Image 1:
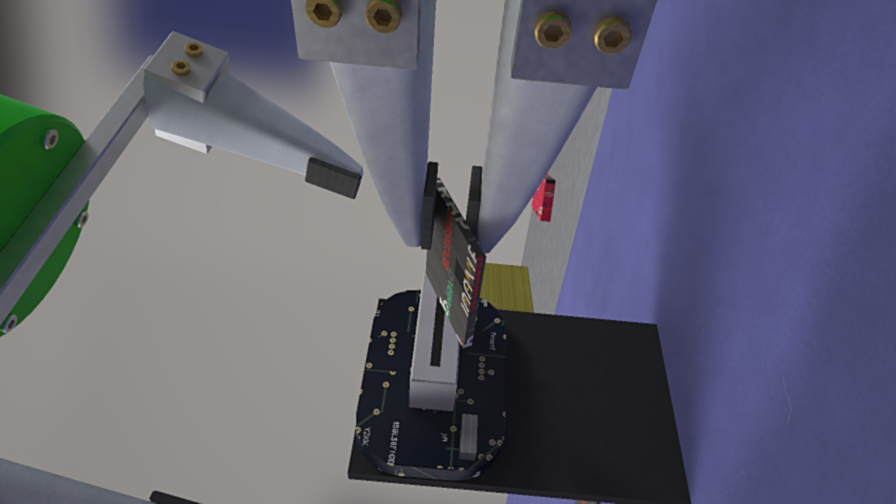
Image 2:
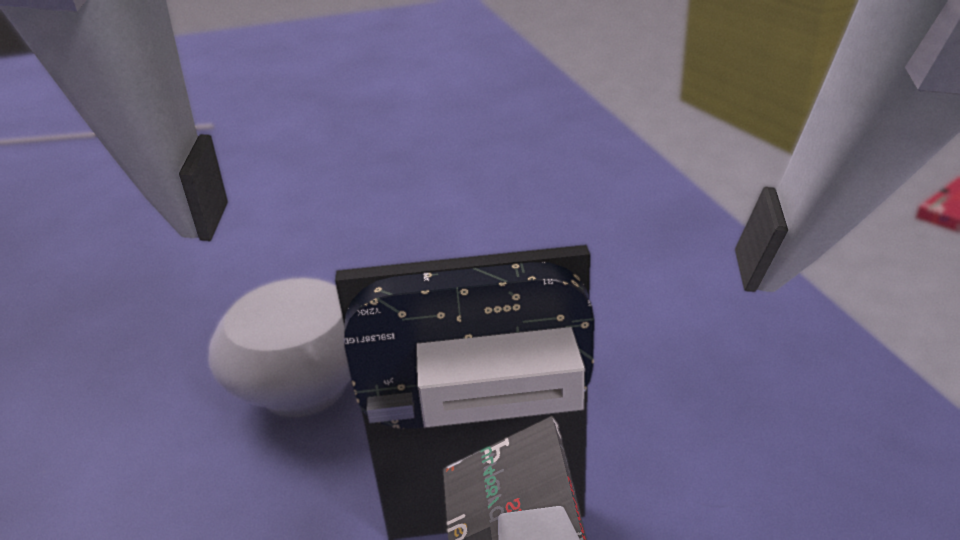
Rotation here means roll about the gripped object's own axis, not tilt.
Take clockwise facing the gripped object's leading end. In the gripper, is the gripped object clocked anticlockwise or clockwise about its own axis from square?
Clockwise

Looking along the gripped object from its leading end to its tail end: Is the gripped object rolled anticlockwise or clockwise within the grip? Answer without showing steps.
Clockwise

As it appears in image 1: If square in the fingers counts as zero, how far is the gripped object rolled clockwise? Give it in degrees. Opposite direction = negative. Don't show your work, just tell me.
-27

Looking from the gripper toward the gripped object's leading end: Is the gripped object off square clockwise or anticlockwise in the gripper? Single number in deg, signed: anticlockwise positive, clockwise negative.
27
